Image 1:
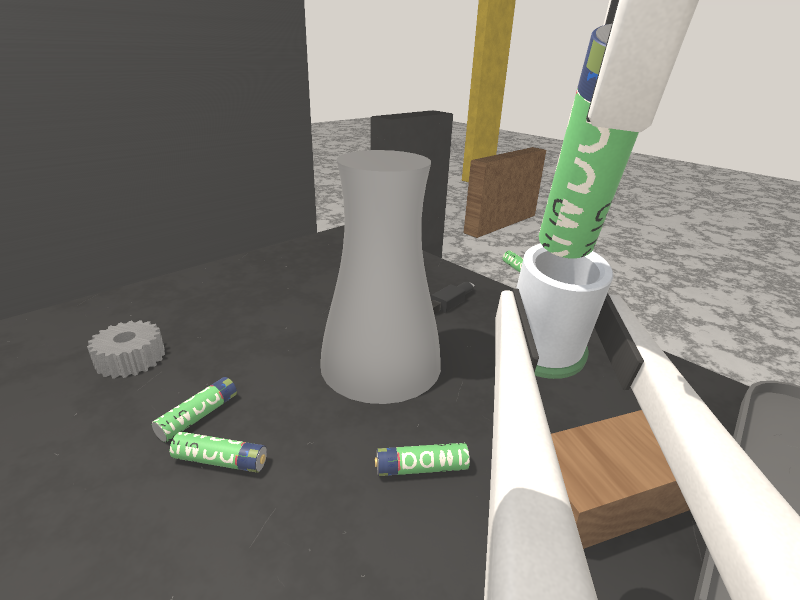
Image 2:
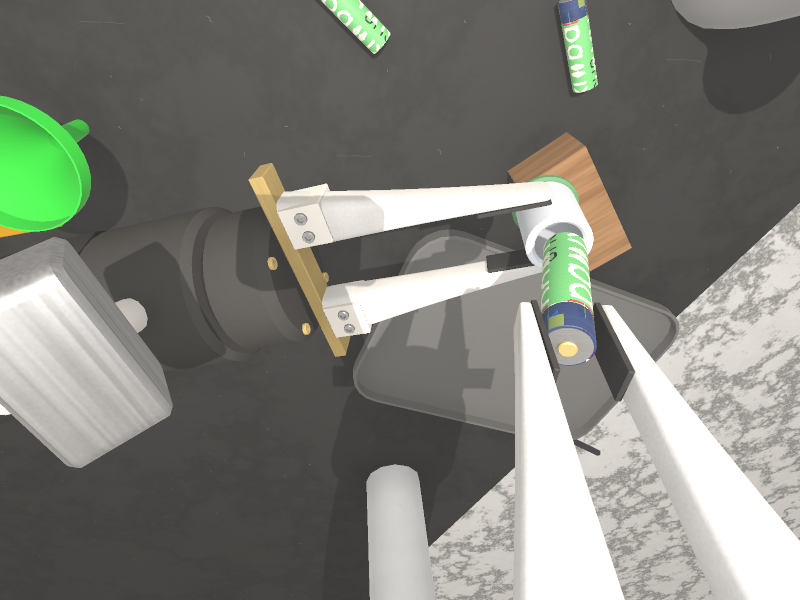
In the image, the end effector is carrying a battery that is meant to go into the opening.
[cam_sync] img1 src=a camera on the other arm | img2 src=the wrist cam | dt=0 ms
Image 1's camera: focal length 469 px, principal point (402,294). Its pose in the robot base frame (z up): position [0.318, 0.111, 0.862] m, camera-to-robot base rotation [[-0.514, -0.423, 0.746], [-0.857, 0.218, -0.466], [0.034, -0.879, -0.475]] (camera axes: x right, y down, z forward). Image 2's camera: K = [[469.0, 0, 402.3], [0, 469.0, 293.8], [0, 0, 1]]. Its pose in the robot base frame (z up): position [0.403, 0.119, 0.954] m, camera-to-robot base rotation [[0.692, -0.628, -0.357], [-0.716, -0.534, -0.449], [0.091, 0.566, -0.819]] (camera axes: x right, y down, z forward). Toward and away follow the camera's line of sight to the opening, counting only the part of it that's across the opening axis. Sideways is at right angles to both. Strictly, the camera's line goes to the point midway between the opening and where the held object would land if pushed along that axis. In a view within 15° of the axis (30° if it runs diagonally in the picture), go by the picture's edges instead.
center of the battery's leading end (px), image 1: (566,240)
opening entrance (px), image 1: (568,263)
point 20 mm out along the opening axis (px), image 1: (589,196)
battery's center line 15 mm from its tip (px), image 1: (581,193)
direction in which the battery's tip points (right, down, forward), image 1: [0.02, 0.67, 0.74]
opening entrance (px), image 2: (559,245)
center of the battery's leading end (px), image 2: (564,249)
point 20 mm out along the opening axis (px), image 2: (571,277)
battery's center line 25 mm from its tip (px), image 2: (565,291)
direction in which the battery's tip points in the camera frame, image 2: [0.25, -0.58, 0.77]
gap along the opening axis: 6.9 mm
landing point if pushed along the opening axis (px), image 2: (560,239)
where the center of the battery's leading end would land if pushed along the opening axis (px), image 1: (559,262)

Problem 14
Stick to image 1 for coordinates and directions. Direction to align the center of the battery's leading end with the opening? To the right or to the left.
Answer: right

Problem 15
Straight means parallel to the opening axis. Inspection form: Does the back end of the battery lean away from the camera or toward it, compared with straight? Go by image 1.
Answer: The back end leans 11° toward the camera.

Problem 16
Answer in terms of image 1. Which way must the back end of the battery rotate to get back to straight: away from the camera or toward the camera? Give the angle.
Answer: Away from the camera, 11°

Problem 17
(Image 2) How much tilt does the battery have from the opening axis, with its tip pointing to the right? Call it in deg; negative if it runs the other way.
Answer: 9

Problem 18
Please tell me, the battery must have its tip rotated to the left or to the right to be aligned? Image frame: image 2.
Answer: To the left.
